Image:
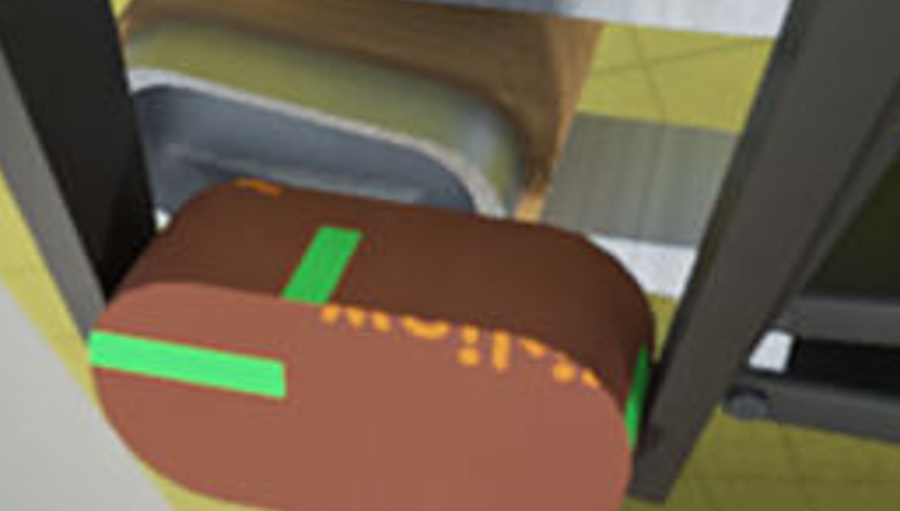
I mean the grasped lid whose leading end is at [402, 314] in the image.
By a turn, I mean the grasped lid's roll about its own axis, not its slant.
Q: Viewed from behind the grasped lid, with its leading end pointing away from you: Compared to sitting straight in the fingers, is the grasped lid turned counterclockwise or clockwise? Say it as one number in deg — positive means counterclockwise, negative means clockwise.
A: 7.4
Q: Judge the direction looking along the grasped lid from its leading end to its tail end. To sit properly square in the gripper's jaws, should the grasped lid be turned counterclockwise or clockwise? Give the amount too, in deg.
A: counterclockwise, 7.4 deg
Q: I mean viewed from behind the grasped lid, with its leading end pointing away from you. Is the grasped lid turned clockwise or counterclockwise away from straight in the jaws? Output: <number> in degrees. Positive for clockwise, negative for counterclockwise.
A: -7.4
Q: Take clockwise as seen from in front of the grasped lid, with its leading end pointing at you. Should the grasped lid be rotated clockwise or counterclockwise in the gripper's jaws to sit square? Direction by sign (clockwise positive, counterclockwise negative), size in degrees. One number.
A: -7.4
